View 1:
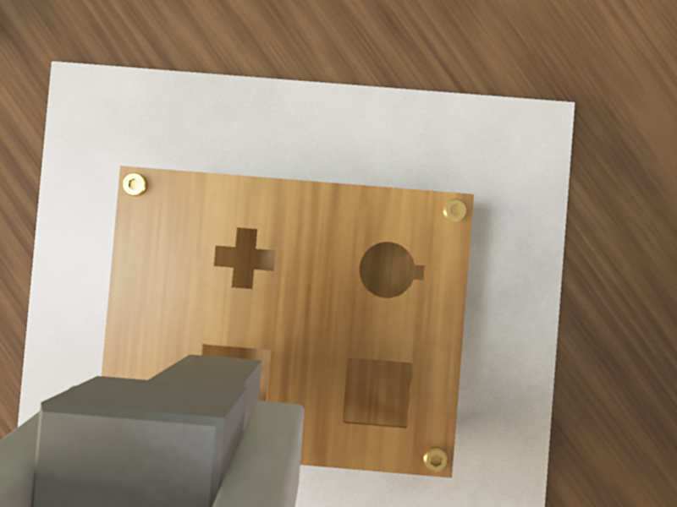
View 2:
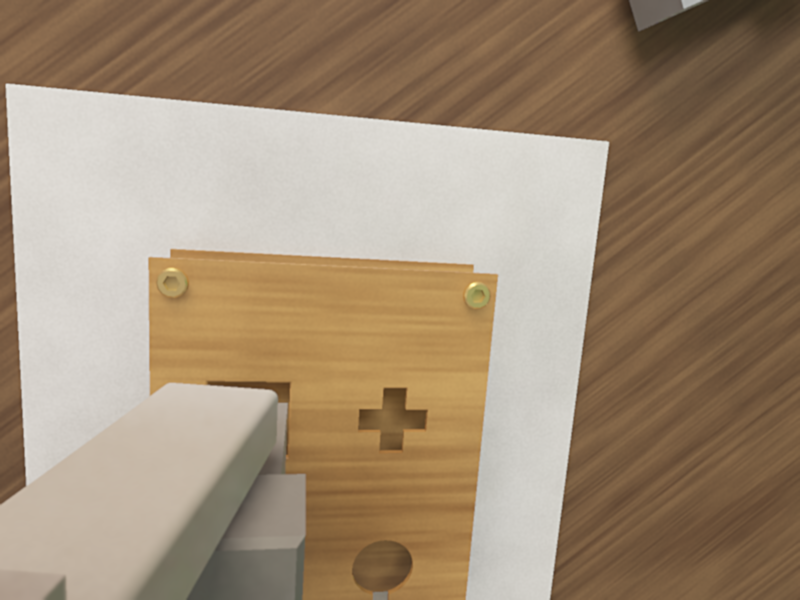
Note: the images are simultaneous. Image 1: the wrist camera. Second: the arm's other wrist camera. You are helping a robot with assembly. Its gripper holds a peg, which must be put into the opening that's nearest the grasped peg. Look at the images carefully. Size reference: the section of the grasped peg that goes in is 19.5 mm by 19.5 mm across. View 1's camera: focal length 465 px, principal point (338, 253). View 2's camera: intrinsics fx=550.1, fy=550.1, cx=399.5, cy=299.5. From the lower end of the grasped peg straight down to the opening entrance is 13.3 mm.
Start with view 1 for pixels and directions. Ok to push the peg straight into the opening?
Yes. It's lined up and straight, so slide it straight in.
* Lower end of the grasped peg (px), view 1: (222, 393)
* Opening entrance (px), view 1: (234, 380)
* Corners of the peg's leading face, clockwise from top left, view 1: (189, 354), (262, 360), (255, 433), (183, 427)
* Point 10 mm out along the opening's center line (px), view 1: (225, 390)
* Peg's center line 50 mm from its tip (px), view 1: (142, 482)
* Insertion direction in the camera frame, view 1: [0.01, 0.02, 1.00]
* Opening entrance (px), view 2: (248, 420)
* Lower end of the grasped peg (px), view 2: (242, 444)
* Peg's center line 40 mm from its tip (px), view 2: (212, 556)
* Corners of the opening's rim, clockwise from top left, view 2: (207, 382), (290, 383), (287, 457), (206, 458)
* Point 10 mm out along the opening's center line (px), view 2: (243, 437)
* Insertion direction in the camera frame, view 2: [-0.16, -0.18, 0.97]
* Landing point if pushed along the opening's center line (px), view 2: (248, 420)
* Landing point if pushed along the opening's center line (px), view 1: (234, 380)
